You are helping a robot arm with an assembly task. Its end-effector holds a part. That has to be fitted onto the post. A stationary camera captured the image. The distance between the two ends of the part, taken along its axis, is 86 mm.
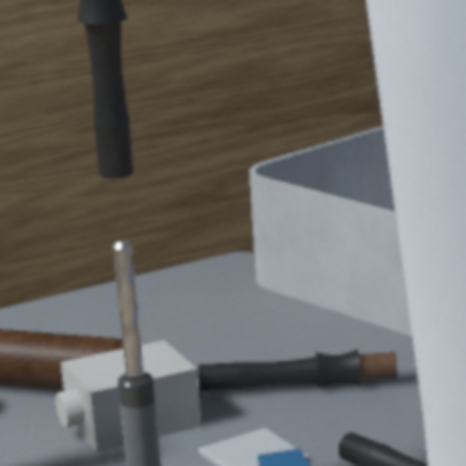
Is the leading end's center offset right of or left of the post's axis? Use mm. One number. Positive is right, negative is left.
0

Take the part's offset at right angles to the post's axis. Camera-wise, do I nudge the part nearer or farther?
farther

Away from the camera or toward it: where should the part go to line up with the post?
Away from it
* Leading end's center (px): (116, 174)
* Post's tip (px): (121, 241)
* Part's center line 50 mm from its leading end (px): (102, 22)
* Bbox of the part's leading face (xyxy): [98, 169, 133, 179]
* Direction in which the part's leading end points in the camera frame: [0.01, 0.90, 0.44]
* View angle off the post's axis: 72 deg
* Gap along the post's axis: 25 mm
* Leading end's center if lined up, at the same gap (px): (114, 169)
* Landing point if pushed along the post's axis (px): (123, 246)
